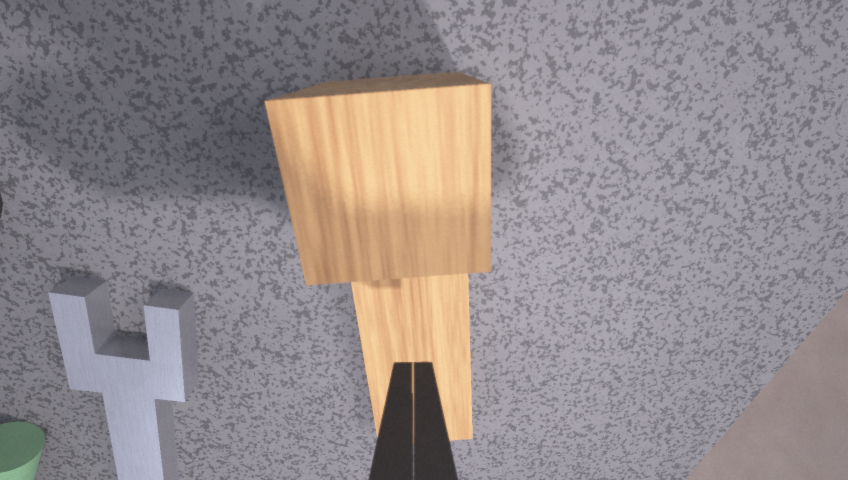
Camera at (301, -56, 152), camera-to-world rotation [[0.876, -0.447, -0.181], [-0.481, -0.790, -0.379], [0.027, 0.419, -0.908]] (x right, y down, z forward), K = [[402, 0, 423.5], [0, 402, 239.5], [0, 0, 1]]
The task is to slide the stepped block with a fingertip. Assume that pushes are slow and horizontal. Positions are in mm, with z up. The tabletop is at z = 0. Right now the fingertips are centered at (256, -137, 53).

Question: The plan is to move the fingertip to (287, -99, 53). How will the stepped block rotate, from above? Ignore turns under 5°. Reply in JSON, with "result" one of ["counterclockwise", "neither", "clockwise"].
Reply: {"result": "neither"}

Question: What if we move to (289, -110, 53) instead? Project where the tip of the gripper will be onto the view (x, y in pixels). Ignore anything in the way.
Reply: (469, 263)

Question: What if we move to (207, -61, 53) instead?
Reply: (117, 258)

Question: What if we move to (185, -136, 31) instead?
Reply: (255, 400)

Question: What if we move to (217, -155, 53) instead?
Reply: (342, 450)
